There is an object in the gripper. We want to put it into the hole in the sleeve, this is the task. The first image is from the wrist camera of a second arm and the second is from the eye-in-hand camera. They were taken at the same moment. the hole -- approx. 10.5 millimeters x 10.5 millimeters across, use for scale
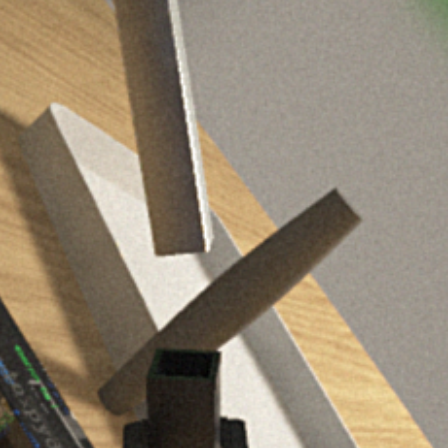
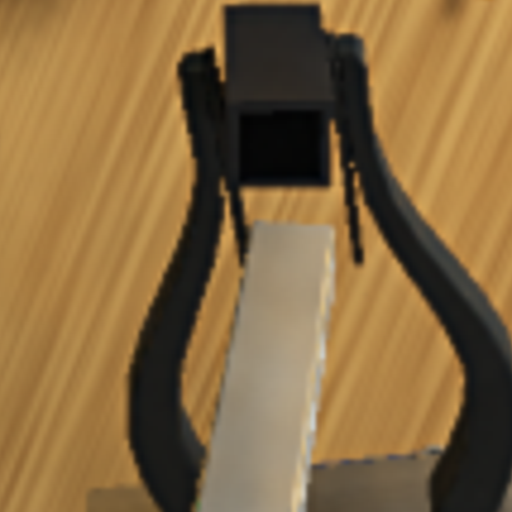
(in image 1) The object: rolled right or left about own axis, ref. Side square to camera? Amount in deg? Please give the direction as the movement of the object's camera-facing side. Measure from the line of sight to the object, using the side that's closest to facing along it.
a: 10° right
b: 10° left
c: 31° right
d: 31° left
b

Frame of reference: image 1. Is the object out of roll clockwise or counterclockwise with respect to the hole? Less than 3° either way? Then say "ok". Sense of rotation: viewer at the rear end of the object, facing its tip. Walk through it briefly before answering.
Across its tip, its midline runs from [158, 249] to [211, 243]
Matched to the hole, that would run from [158, 249] to [211, 243]
So it's rolled about 0°
Answer: ok

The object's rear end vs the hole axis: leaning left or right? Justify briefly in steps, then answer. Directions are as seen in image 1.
Tip at [184, 246]
30 mm back along its center line: [159, 88]
If it were straight, that would be at [182, 87]
The difference has a component of 23.0 px left
At about 5.63 px/mm, that's 23.0 / 5.63 = 4.1 mm
Its rear end leans asin(4.1 / 30) = 8° that way, so its tip points right
Answer: left

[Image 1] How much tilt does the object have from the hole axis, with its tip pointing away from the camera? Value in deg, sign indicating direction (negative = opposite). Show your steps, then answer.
If it were straight, the object would be seen about 71° from end-on
It's seen about 74° from end-on
Its rear end leans 74 - 71 = 3° farther from the camera, so its tip points closer to the camera
Answer: -3

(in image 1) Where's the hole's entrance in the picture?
[185, 364]

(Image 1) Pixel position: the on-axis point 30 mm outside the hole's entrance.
[183, 219]

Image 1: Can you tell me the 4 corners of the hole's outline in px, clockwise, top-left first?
[162, 351], [213, 353], [208, 377], [154, 375]

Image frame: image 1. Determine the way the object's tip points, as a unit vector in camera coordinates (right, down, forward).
[0.16, 0.95, 0.27]

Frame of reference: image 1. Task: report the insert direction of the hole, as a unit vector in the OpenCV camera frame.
[0.03, 0.94, 0.33]

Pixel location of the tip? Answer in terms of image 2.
[292, 258]

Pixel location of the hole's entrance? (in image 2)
[280, 146]

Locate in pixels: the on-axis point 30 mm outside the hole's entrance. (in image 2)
[293, 284]

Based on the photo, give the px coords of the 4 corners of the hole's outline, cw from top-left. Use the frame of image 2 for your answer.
[239, 111], [322, 110], [320, 179], [239, 180]

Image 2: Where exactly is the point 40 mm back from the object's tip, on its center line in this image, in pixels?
[257, 471]

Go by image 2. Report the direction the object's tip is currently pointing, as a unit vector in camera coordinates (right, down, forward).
[0.16, -0.59, 0.79]

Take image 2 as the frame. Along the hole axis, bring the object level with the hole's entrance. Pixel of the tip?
[281, 146]

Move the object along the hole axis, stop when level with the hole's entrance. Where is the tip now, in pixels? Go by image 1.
[185, 364]

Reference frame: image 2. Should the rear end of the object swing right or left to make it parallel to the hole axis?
right

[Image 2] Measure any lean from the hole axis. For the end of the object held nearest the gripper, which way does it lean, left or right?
left
